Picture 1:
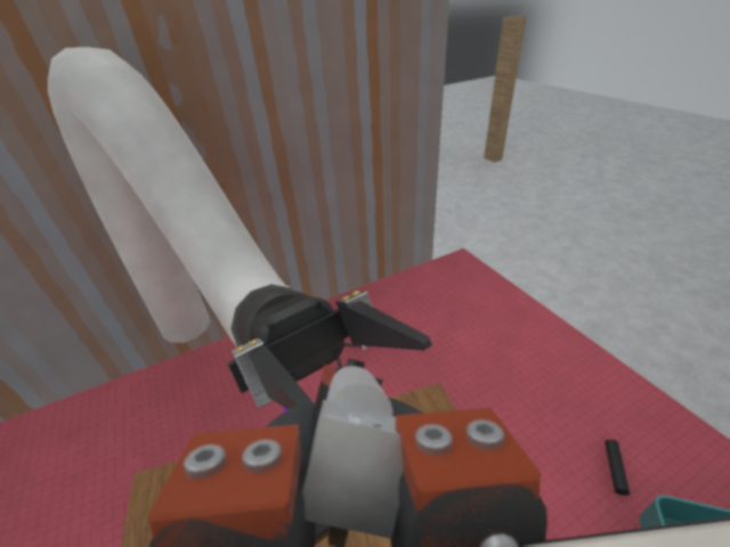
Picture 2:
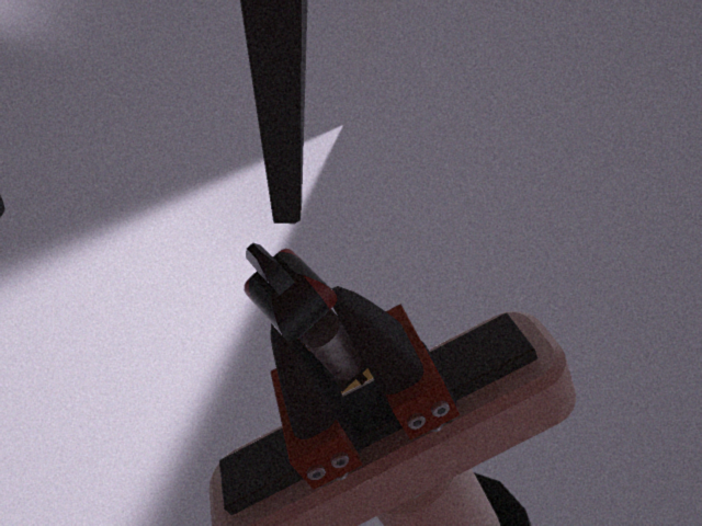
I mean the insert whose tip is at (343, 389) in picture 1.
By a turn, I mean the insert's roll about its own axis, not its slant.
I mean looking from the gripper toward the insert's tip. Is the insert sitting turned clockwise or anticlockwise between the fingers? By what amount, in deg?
clockwise, 17.6°
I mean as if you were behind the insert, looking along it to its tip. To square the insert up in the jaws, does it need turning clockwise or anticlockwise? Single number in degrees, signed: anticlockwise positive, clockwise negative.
17.6
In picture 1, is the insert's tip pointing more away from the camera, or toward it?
away
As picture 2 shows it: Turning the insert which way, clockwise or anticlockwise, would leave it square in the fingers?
clockwise
